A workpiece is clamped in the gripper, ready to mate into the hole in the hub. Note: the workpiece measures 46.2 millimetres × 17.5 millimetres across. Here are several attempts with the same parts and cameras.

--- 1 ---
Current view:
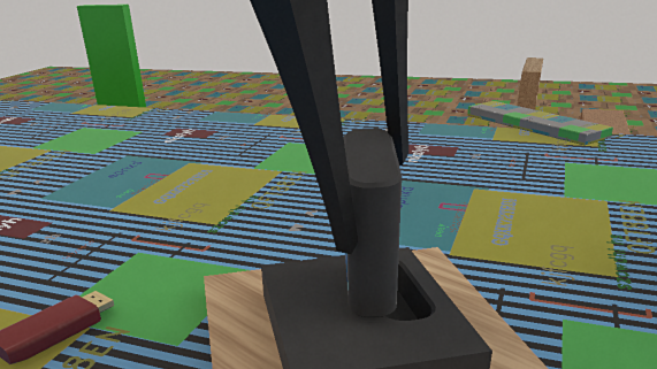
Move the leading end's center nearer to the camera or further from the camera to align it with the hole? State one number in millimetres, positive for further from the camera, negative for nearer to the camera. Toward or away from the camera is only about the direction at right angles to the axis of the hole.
3.6
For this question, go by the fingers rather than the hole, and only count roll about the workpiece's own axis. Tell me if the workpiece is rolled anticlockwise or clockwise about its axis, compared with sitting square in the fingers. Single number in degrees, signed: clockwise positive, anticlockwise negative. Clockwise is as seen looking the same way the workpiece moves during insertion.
-26

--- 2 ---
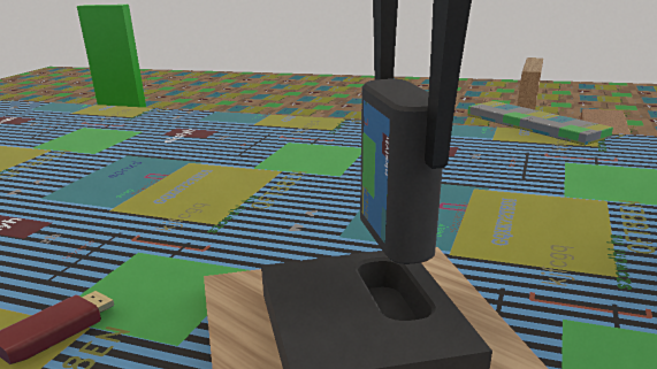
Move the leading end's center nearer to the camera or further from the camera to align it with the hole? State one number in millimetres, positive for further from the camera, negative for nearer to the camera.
0.0
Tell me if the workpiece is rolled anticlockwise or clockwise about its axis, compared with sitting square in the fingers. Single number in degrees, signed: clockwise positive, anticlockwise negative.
0

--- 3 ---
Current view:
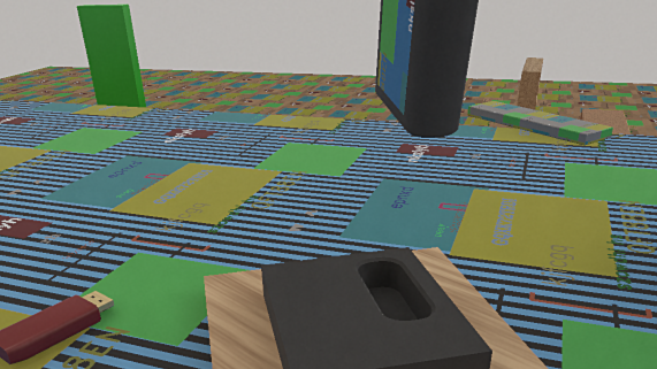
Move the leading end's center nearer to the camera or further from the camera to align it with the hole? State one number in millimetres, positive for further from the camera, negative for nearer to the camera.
-3.9

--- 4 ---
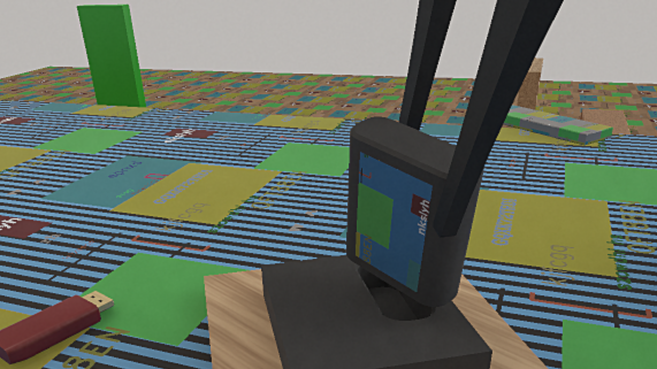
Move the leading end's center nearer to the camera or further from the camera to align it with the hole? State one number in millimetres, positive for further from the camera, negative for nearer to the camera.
8.5
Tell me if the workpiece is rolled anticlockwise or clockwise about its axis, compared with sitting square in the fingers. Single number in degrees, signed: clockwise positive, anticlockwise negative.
-33

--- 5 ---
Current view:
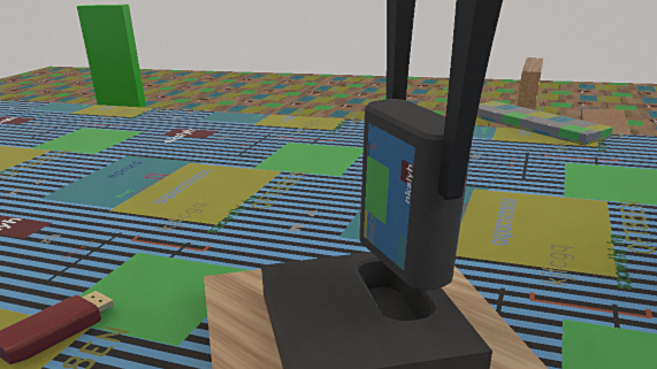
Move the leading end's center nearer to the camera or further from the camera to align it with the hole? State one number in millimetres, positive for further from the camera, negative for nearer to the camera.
7.8
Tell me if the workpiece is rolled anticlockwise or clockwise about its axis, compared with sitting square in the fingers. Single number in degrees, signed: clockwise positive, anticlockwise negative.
-12

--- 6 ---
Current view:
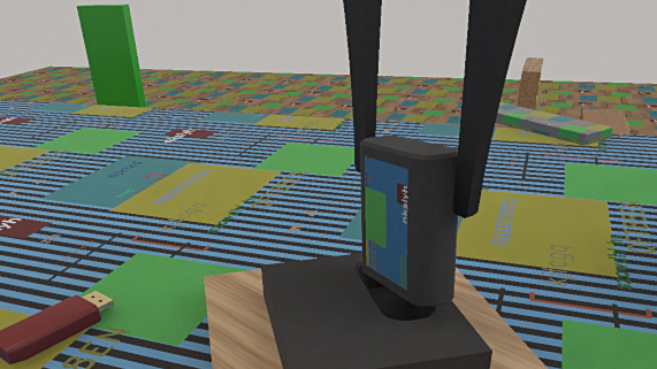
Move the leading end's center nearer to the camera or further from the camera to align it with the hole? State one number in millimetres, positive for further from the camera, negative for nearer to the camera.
4.5
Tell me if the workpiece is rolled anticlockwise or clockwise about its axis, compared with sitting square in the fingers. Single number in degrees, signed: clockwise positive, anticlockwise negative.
8
